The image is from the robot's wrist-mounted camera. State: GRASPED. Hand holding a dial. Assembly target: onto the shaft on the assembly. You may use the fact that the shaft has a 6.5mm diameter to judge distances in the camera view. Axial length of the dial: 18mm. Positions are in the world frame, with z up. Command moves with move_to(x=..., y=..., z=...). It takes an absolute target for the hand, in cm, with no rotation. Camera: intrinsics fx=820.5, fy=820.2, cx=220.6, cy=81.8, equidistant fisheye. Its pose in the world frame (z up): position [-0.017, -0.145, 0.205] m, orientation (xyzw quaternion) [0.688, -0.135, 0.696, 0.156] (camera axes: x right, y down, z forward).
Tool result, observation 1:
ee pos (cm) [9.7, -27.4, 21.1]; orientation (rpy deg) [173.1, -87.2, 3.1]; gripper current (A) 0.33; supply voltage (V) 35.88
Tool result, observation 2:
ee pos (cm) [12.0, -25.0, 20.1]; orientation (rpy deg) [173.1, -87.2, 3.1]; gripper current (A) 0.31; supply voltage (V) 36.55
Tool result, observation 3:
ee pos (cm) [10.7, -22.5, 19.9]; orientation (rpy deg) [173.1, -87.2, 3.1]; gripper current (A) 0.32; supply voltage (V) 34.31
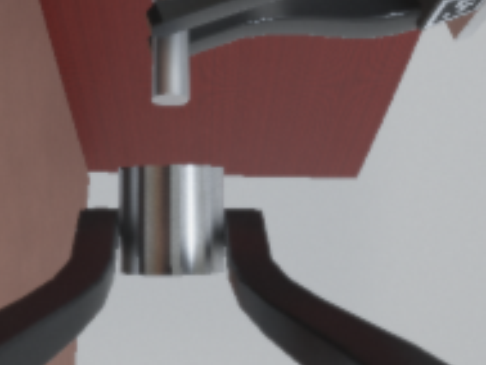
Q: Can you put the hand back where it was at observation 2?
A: move_to(x=12.0, y=-25.0, z=20.1)
